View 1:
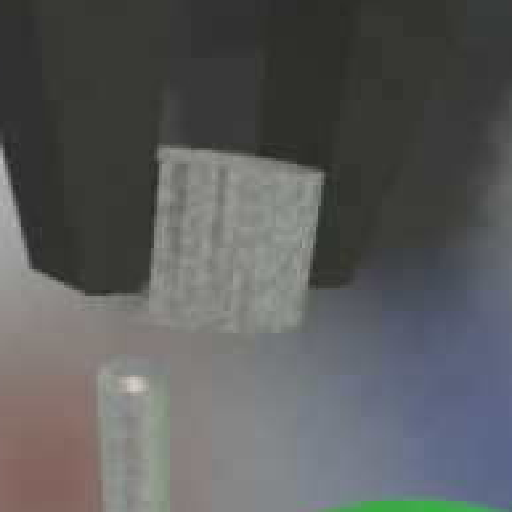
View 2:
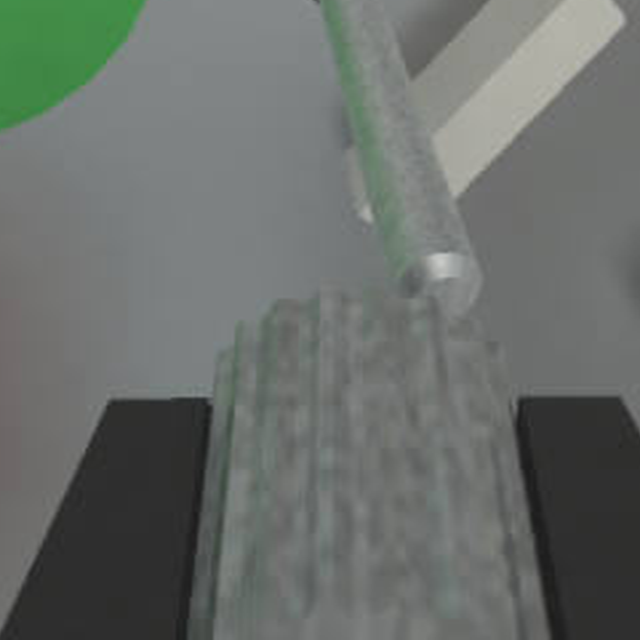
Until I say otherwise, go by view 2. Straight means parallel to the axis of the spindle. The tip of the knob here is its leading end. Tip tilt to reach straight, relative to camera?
3° away from the camera.

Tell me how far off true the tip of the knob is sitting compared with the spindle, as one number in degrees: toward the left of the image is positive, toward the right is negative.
-11°

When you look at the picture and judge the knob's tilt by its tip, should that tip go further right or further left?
The tip should go further left.

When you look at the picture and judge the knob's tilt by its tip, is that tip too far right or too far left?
The tip is too far right.

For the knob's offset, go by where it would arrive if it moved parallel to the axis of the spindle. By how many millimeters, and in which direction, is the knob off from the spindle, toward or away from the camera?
3.3 mm toward the camera

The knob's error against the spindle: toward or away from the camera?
Toward

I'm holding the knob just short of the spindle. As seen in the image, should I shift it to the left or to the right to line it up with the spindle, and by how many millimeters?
To the right, 7.9 mm

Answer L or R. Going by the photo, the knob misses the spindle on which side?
L
